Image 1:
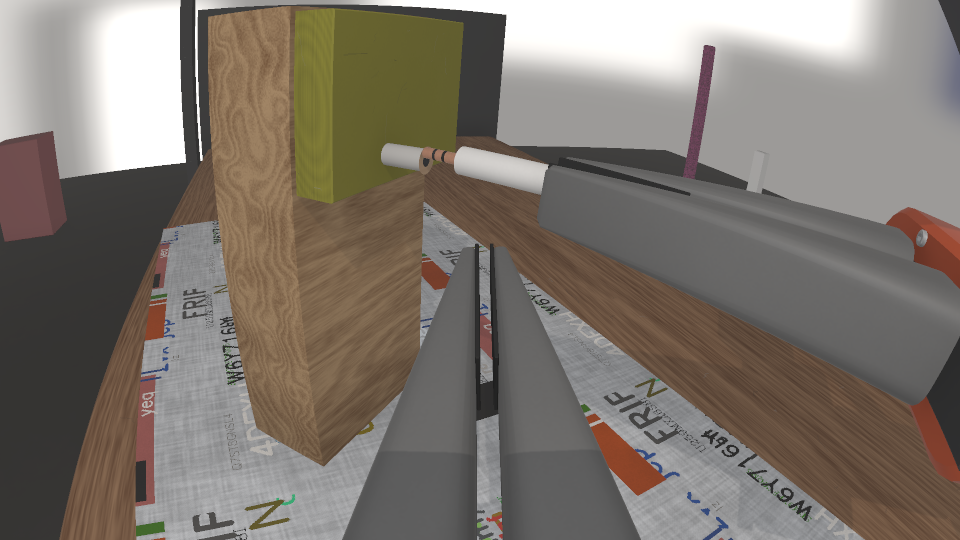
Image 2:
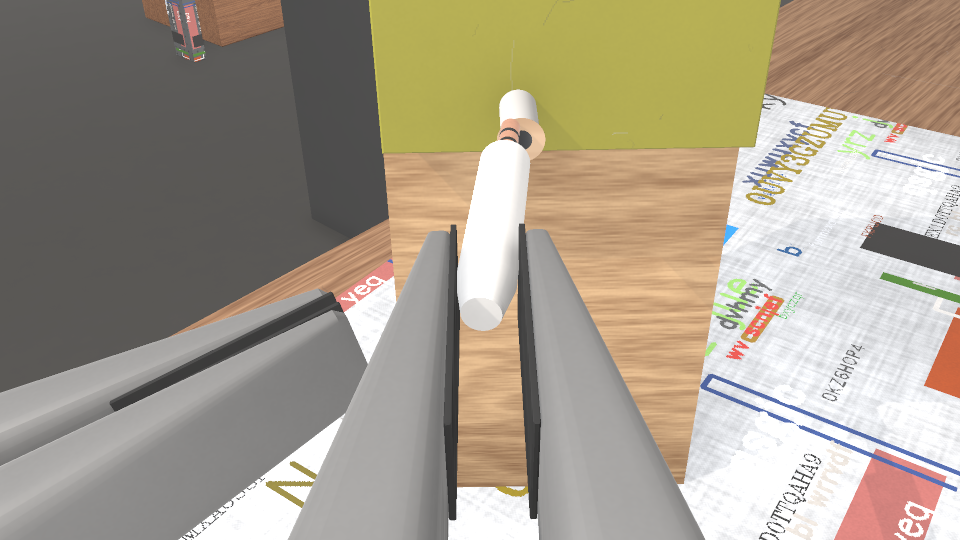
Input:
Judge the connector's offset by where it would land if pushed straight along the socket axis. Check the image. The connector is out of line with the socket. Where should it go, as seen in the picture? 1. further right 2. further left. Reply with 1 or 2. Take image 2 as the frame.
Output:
1
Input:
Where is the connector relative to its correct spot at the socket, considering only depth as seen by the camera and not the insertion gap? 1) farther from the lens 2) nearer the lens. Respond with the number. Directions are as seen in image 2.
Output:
2
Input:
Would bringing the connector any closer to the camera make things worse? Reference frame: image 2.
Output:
Yes
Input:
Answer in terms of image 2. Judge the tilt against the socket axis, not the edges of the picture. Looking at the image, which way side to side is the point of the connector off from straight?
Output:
Right
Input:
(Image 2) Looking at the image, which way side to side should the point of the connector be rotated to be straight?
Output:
Left
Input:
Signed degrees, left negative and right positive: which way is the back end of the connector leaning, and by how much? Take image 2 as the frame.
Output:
-6°
